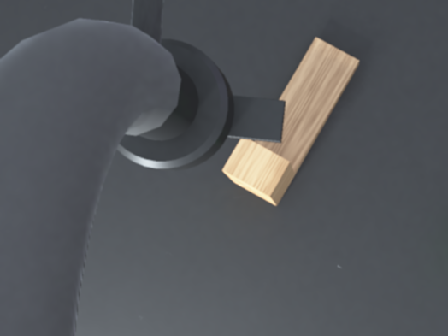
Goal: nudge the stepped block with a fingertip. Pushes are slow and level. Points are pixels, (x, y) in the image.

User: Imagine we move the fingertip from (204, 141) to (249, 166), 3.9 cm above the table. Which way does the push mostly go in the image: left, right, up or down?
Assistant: right

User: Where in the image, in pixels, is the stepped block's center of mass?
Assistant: (279, 144)

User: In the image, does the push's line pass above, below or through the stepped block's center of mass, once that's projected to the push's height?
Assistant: Below it

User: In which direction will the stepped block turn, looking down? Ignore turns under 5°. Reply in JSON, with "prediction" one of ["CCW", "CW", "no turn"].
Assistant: {"prediction": "CCW"}
